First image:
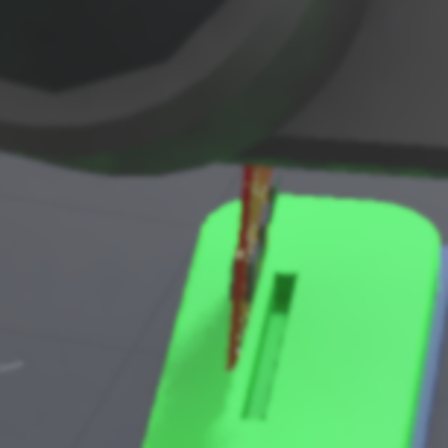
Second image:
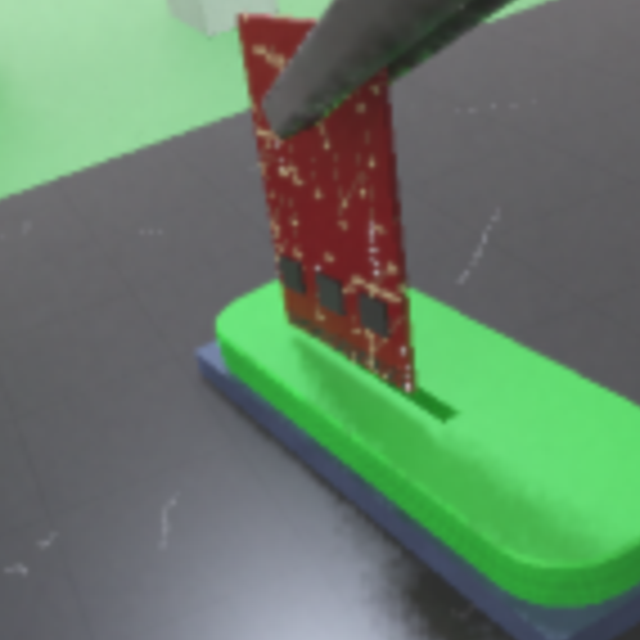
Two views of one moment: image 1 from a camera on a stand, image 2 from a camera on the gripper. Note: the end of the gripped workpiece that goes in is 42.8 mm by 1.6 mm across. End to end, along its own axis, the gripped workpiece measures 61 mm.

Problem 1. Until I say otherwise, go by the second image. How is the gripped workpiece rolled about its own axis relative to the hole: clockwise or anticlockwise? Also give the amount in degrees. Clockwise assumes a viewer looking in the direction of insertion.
0°
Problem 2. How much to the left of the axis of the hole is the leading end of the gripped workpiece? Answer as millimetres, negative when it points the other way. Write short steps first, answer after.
Bottom at (346,354), hole at (377,369)
Gap along the axis ≈ 3.9 mm
Pushed straight in, it lands at (349,371)
Its miss has a component of 28.3 px to the left
Scale that way ≈ 5.22 px/mm
Offset = 28.3 / 5.22 = 5.4 mm
So: 5.4
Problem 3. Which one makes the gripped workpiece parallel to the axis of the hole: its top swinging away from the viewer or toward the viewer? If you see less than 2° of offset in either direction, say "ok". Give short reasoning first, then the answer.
If it were straight, the gripped workpiece would be seen about 58° from end-on
It's seen about 63° from end-on
Its top leans 63 - 58 = 5° away from the viewer, so its bottom points toward the viewer
So: Toward
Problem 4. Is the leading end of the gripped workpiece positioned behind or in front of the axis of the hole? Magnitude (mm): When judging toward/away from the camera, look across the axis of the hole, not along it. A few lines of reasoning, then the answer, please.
The second image: bottom at (346,354), hole at (377,369)
The first image: bottom at (247,308), hole at (270,344)
Let g be the gap along the axis, d the offset away from the second image's camera, and s the offset to the right in the second image
s ≈ -5.4 mm
In the second image it looks 3.9 mm out along the axis: 0.84 g + 0.55 d + 0.01 s = 3.9
In the first image it looks -3.7 mm across the axis (right is positive): 0.6 d + 0.8 s = -3.7
Solving: g = 4.0 mm, d = 1.0 mm
So: 1.0 mm behind
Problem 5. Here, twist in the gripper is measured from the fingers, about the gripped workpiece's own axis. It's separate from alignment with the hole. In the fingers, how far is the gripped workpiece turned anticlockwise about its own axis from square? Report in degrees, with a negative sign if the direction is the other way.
0
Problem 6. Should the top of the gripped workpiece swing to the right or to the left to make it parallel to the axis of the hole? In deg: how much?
1° left
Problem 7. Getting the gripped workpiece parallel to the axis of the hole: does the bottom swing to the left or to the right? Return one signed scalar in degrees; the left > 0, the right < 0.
-1
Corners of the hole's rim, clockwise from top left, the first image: (274,271), (298,273), (265,421), (239,419)
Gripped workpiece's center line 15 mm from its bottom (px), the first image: (255,224)
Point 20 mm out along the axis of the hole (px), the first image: (271,233)
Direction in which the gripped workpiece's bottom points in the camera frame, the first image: [-0.09, 0.90, 0.43]
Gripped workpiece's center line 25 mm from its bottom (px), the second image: (330,232)
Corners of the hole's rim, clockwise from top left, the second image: (306,333), (322,325), (461,413), (443,423)
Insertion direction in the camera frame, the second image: [0.24, 0.76, 0.60]
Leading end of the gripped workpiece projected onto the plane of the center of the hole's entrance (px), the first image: (247,330)
